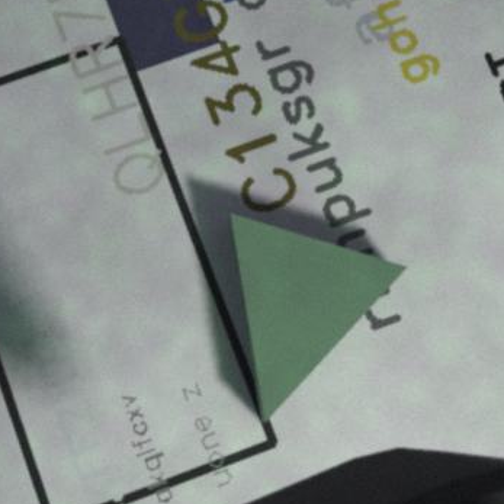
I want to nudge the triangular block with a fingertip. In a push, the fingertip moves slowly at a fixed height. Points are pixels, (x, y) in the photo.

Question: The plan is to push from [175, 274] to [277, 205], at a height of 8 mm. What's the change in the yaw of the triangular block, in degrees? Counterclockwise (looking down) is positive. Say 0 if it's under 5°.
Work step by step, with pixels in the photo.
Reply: In the photo, it goes mostly right.
The center of mass is at [298, 302].
The push's line passes above the center of mass.
Pushing right, above the center of mass, turns it clockwise.
Answer: -38
